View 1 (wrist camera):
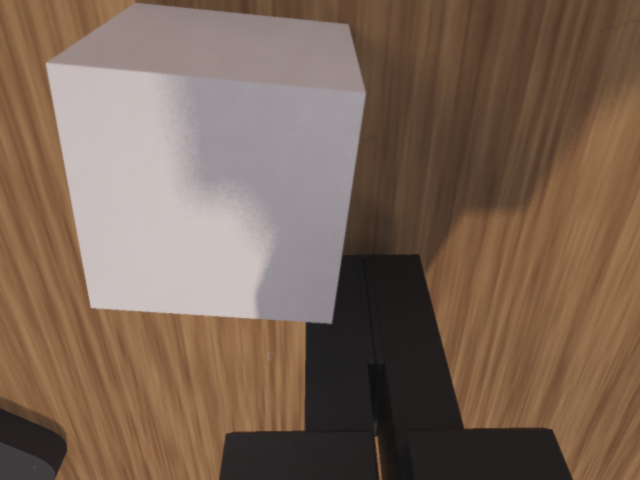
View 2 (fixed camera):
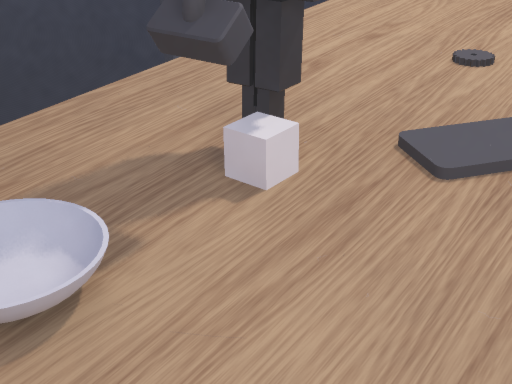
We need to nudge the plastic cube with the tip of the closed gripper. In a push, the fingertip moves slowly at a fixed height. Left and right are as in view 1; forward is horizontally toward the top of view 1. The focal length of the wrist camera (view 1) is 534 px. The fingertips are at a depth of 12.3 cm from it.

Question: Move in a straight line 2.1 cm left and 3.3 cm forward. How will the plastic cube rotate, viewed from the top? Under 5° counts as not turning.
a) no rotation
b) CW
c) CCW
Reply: c

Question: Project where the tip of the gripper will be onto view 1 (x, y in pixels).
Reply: [259, 161]

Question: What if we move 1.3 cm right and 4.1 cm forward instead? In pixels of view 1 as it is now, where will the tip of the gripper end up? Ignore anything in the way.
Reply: [438, 119]

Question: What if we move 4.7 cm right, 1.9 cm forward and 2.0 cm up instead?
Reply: [634, 279]
